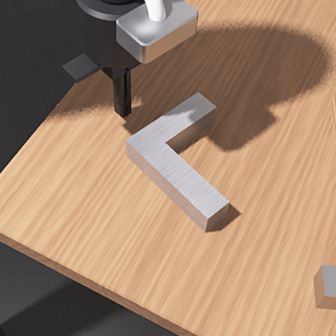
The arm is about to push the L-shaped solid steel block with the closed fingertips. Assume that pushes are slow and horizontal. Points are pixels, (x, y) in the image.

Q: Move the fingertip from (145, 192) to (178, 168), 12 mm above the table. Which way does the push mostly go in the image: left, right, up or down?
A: right

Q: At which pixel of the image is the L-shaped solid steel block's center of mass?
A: (177, 156)

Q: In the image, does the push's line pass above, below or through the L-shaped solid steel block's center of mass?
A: Below it

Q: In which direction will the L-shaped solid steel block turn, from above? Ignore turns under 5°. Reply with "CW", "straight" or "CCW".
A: CCW
